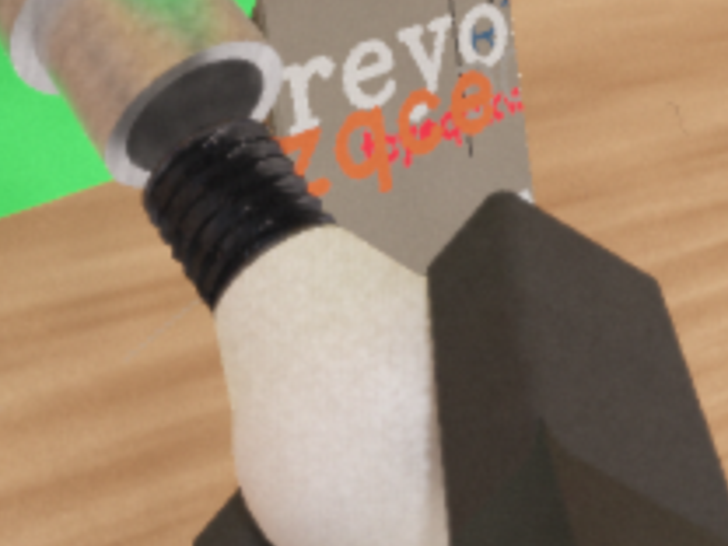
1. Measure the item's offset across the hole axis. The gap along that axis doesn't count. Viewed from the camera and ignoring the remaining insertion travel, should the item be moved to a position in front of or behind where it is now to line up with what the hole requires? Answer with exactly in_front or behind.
in_front
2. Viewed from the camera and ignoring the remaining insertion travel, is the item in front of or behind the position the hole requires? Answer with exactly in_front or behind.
behind
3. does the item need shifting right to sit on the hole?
yes
